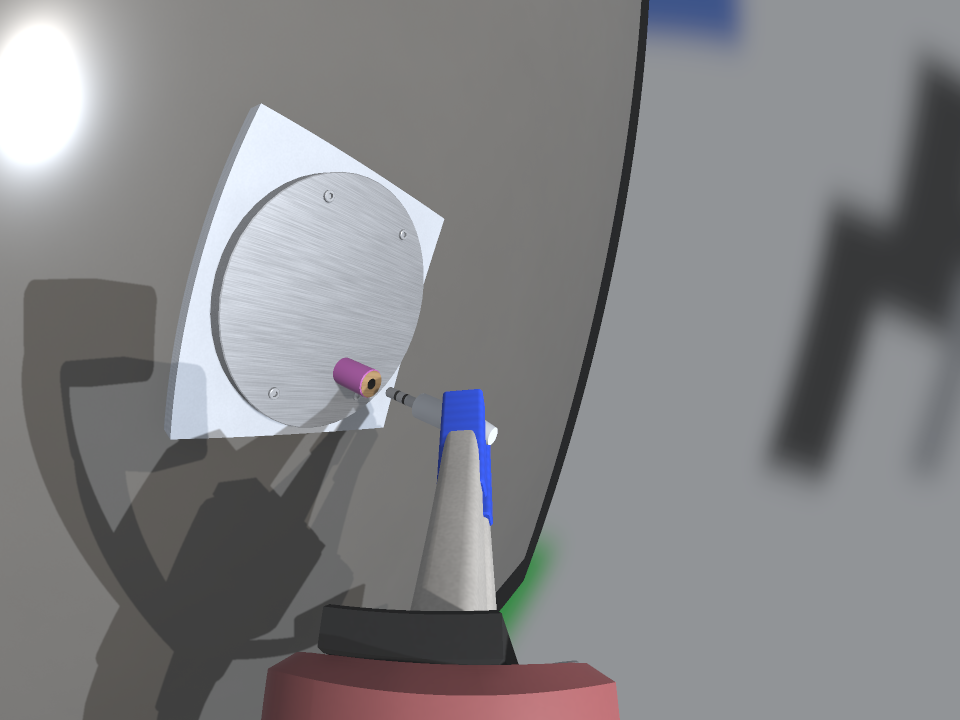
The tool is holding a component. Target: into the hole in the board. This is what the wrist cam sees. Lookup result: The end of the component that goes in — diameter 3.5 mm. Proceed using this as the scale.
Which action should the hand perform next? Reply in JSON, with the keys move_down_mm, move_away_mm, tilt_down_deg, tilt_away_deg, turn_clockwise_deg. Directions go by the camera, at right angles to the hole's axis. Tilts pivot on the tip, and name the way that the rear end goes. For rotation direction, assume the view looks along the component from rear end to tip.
{"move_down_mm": 0.1, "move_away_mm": -0.2, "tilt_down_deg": 0, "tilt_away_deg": 0, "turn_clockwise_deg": 0}
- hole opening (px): x=371, y=384
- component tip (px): x=388, y=391
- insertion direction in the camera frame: [-0.84, -0.28, 0.46]
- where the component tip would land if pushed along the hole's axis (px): x=371, y=383
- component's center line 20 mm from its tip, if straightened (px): x=435, y=412
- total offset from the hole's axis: 0 mm
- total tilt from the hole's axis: 0.6 degrees
